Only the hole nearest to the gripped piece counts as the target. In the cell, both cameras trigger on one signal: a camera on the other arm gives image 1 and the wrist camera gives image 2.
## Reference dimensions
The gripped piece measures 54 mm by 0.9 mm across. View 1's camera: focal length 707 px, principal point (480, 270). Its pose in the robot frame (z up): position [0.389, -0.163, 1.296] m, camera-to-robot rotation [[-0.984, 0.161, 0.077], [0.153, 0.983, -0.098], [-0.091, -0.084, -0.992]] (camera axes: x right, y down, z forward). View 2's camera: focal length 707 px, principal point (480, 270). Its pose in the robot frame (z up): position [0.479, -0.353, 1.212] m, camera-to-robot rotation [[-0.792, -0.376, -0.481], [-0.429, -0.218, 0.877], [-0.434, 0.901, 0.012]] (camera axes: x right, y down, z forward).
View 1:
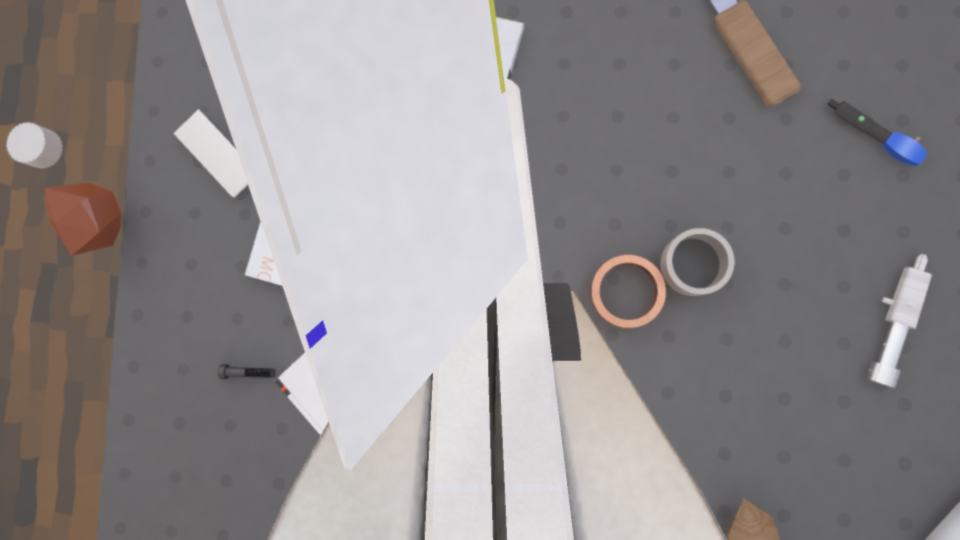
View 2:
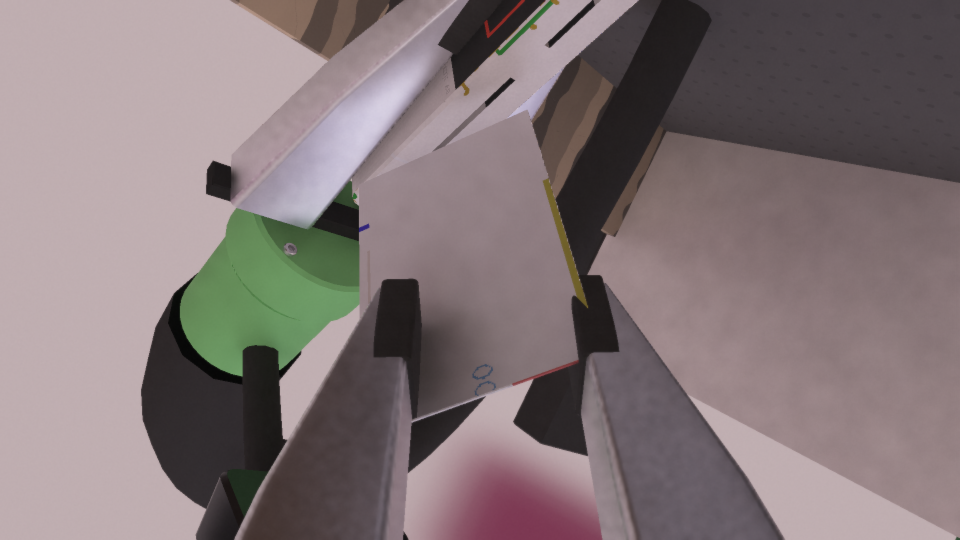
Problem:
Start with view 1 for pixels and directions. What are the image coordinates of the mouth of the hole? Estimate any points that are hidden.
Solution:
(494, 393)
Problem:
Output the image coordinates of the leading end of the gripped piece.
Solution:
(452, 346)
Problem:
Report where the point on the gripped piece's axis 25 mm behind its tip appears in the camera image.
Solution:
(422, 198)
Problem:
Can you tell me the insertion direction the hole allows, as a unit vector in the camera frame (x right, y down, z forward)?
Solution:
[-0.01, 0.76, 0.65]
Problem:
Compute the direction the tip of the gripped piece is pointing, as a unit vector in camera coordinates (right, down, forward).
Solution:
[0.15, 0.86, 0.50]
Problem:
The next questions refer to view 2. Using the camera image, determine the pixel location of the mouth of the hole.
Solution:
(452, 136)
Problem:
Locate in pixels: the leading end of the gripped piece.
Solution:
(441, 148)
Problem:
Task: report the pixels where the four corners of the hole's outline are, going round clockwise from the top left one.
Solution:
(398, 183), (509, 78), (514, 81), (403, 185)
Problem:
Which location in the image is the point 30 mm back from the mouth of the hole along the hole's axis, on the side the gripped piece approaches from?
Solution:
(463, 217)
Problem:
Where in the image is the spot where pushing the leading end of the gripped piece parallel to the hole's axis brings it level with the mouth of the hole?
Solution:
(438, 124)
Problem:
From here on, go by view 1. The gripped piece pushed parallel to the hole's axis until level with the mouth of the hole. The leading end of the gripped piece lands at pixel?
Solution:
(453, 385)
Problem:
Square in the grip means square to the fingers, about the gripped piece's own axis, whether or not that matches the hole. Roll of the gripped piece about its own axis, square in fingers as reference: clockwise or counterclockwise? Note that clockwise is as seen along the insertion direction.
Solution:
Counterclockwise
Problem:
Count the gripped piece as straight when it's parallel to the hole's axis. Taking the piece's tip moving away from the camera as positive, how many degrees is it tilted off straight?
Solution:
-11°
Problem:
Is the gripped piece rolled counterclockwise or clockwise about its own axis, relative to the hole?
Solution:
Clockwise
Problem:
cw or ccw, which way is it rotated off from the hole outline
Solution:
cw
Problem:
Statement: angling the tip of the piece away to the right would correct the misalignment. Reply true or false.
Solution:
false
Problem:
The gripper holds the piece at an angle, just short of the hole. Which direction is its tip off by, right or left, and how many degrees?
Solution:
Right, 9 degrees
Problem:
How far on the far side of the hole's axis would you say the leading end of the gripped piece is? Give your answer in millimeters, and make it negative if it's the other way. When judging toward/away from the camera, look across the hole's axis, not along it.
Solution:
1.7
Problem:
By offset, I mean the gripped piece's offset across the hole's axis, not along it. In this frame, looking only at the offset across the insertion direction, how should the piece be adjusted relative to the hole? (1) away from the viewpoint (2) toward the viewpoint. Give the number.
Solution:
2
